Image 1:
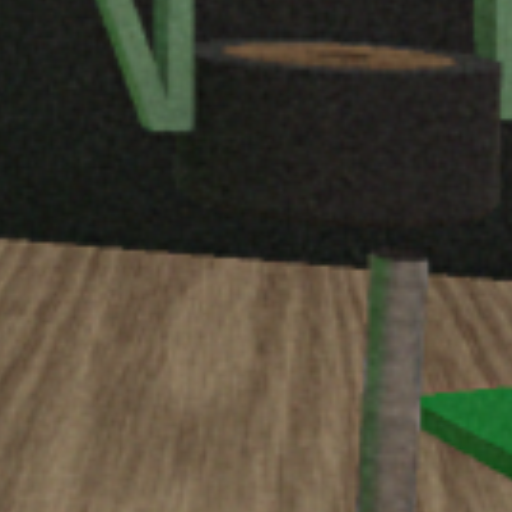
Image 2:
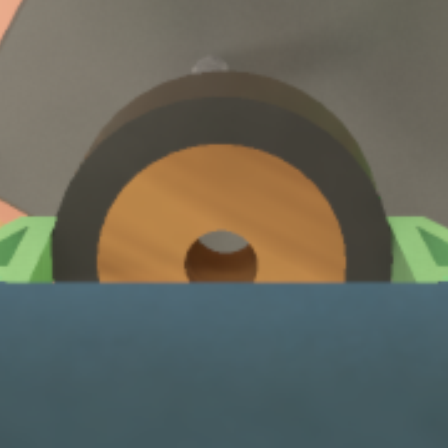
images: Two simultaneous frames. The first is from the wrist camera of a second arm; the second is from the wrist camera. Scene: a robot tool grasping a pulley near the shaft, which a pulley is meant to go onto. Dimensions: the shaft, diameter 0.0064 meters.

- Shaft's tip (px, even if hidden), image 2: (177, 169)
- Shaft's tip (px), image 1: (399, 255)
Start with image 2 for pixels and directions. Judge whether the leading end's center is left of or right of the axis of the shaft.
Right
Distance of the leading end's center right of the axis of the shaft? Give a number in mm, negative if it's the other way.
7.0
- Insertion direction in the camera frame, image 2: [0.05, -0.28, 0.96]
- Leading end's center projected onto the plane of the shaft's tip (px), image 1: (331, 245)
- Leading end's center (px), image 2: (225, 221)
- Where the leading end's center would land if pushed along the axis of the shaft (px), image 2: (227, 208)
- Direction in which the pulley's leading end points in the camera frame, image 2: [0.03, -0.29, 0.96]
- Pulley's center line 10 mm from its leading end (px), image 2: (222, 249)
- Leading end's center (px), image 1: (333, 195)
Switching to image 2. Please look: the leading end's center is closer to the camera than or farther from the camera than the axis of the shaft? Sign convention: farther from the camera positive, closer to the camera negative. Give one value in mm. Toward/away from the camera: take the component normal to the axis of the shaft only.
3.1
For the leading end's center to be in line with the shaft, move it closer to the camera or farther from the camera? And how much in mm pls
3.1 mm closer
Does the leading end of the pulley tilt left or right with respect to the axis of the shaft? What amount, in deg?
1 deg left
